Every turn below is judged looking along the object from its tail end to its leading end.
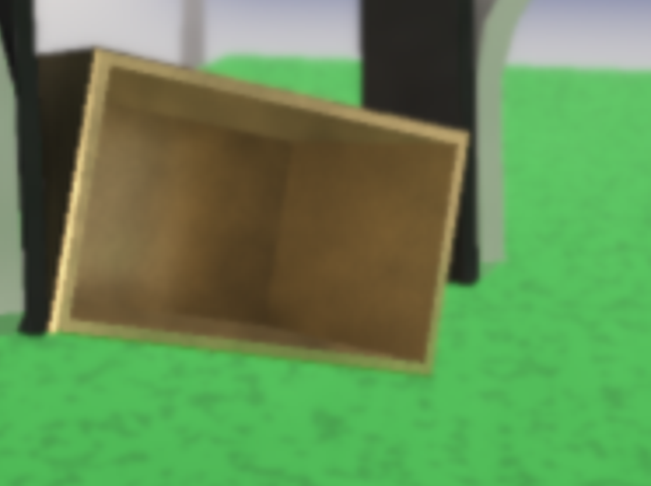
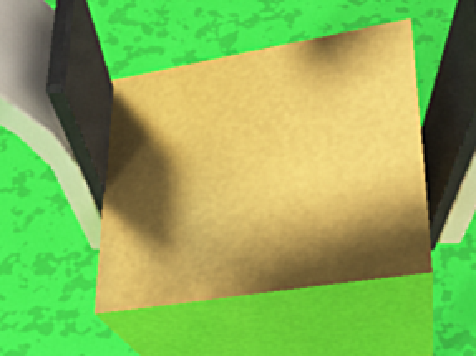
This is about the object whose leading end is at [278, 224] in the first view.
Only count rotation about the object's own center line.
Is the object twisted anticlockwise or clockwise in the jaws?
anticlockwise
